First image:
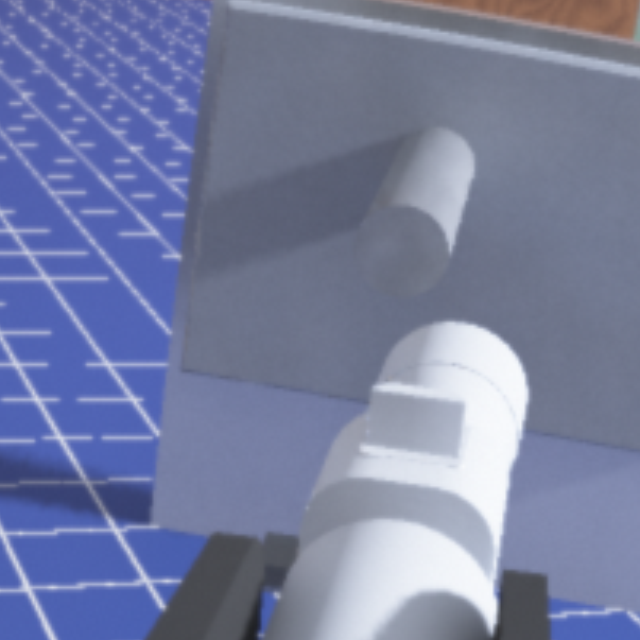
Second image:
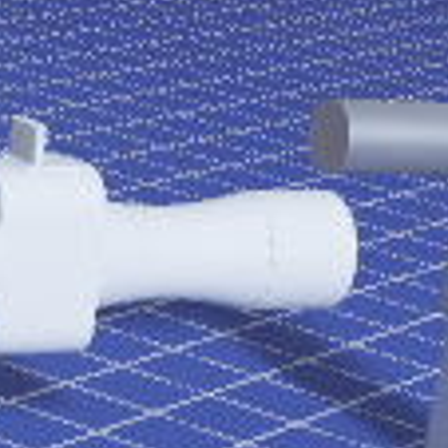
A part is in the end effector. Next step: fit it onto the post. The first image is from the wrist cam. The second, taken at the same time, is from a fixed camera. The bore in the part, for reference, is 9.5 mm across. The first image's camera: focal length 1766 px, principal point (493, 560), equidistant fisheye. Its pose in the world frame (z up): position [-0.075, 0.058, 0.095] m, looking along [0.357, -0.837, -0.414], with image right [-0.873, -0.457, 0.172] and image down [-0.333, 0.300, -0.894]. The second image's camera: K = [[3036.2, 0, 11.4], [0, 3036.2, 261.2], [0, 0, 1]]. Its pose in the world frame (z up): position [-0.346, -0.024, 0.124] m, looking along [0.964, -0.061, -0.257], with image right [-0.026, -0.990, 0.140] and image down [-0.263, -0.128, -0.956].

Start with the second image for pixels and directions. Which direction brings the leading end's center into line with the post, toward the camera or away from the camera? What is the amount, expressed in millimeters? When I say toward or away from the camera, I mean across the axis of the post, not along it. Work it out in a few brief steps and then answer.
The second image: leading end at (326, 249), post at (328, 135)
The first image: leading end at (453, 391), post at (401, 251)
Let g be the gap along the axis, d the offset away from the second image's camera, and s the offset downward in the second image
s ≈ 13.1 mm
In the second image it looks -0.3 mm out along the axis: 0.83 g + 0.55 d - 0.01 s = -0.3
In the first image it looks 9.1 mm across the axis (right is positive): -0.89 d + 0.45 s = 9.1
Solving: g = 2.2 mm, d = -3.6 mm
=> away, 3.6 mm
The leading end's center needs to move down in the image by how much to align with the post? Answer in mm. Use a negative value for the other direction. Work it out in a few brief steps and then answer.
Leading end at (326, 249), post at (328, 135)
Gap along the axis ≈ 2.2 mm
Pushed straight on, it lands at (343, 249)
Its miss has a component of 112.9 px down in the image
Scale that way ≈ 8.6 px/mm
Offset = 112.9 / 8.6 = 13.1 mm
=> -13.1
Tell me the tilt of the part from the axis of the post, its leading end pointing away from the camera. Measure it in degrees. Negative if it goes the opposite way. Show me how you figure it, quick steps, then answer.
Leading end at (326, 249)
30 mm back along its center line: (95, 253)
If it were straight, that would be at (100, 247)
The difference has a component of 4.5 px away from the camera
At about 4.39 px/mm, that's 4.5 / 4.39 = 1.0 mm
Its tail end leans asin(1.0 / 30) = 2° that way, so its leading end points toward the camera
=> -2
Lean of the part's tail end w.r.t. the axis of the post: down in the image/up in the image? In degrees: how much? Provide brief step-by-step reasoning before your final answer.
Leading end at (326, 249)
30 mm back along its center line: (95, 253)
If it were straight, that would be at (100, 247)
The difference has a component of 6.8 px down in the image
At about 9.0 px/mm, that's 6.8 / 9.0 = 0.8 mm
Its tail end leans asin(0.8 / 30) = 2° that way, so its leading end points up in the image
=> down, 2°
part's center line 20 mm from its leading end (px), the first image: (428, 476)
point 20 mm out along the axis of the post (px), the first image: (377, 312)
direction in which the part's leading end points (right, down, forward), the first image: [0.08, -0.44, 0.90]
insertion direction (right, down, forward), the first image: [0.05, -0.41, 0.91]
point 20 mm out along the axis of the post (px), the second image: (180, 131)
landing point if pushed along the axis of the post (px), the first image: (454, 383)
